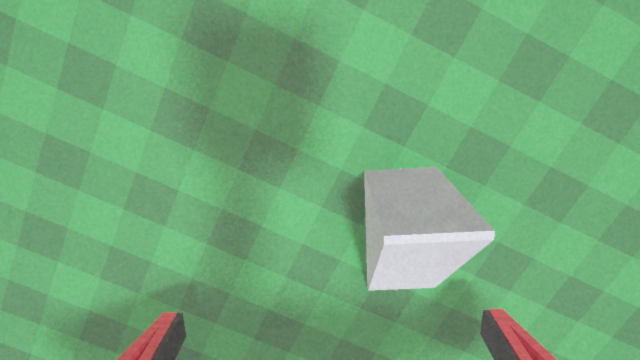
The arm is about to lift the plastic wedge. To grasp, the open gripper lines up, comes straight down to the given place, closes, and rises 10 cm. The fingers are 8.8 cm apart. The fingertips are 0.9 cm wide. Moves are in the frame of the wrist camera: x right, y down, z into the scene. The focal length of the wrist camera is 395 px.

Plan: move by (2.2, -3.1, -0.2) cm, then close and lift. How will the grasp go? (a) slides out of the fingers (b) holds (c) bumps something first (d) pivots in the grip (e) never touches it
b

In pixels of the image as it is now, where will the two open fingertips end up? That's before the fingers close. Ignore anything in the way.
(258, 221) and (561, 216)
